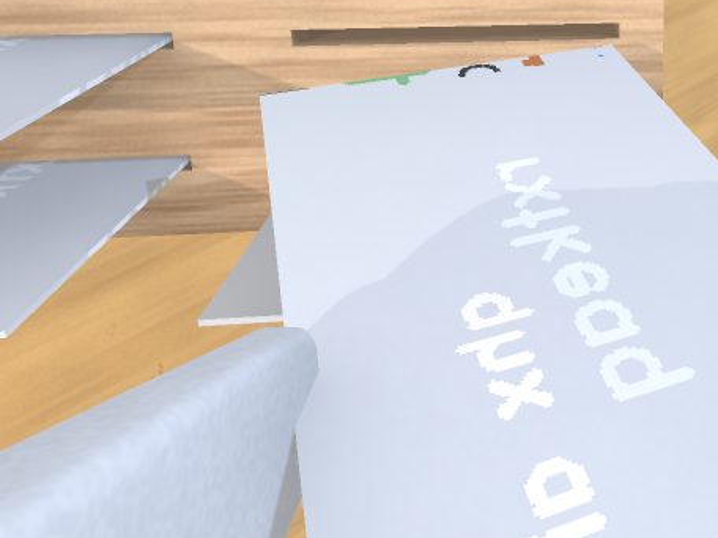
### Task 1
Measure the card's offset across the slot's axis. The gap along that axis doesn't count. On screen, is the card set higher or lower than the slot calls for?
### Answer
lower

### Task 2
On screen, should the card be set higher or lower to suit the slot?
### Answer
higher

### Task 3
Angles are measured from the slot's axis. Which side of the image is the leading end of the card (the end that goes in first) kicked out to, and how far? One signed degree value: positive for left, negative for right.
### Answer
18°

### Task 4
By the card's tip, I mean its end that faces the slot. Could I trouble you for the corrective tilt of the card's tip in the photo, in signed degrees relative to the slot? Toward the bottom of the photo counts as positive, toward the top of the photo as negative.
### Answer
+12°
